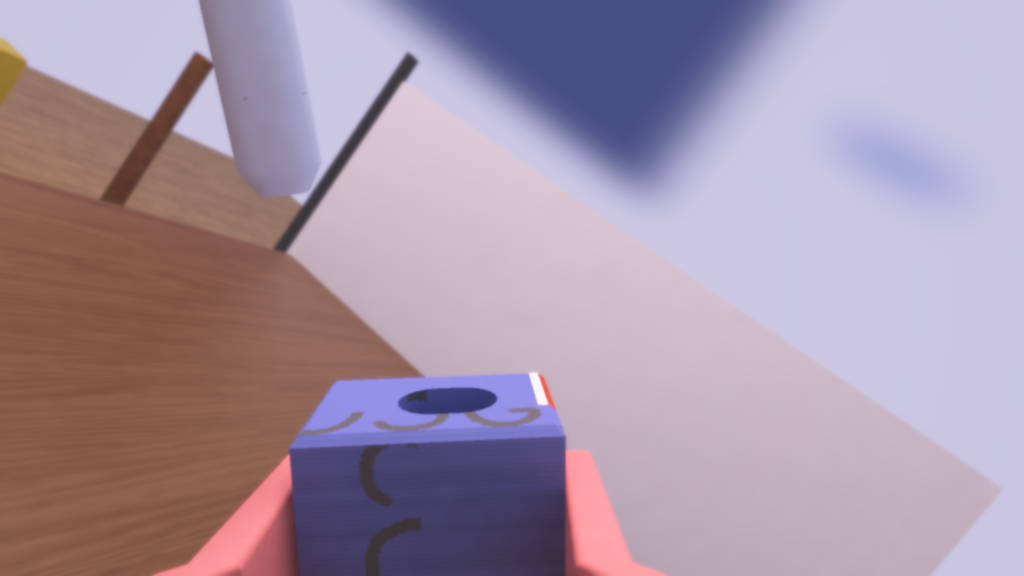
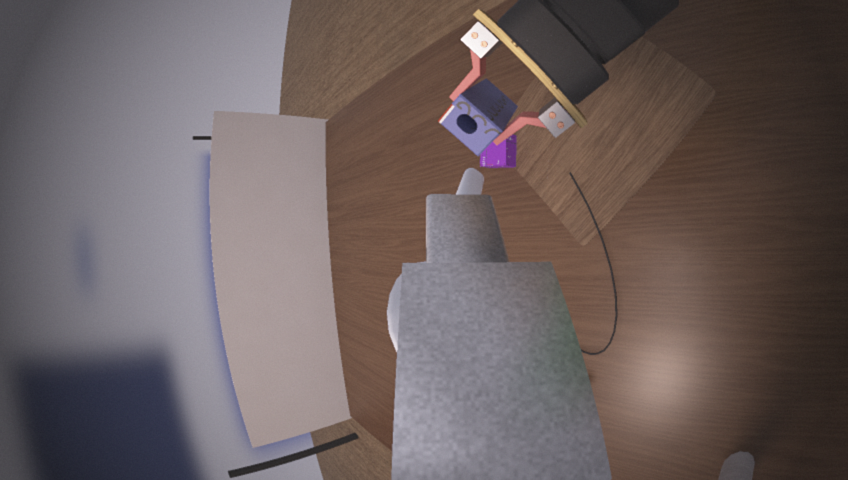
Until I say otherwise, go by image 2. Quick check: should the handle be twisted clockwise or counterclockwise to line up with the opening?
clockwise

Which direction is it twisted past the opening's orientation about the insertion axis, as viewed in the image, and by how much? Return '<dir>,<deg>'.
counterclockwise,4.2

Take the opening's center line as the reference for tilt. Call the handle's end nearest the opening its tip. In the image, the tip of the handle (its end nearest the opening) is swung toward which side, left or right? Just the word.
left

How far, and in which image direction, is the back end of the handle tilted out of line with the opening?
8.4° to the right

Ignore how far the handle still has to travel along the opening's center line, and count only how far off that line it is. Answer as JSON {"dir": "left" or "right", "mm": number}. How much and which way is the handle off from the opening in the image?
{"dir": "right", "mm": 14.9}

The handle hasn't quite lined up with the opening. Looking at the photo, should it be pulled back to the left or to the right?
It should be pulled back to the left.

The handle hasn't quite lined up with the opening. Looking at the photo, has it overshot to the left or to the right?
It has overshot to the right.

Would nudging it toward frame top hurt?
No

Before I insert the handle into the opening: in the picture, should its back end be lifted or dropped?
Dropped

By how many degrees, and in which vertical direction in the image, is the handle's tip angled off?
4.4° down

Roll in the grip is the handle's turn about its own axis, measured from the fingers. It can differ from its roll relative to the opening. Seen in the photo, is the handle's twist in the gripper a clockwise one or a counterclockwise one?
It's a clockwise twist.
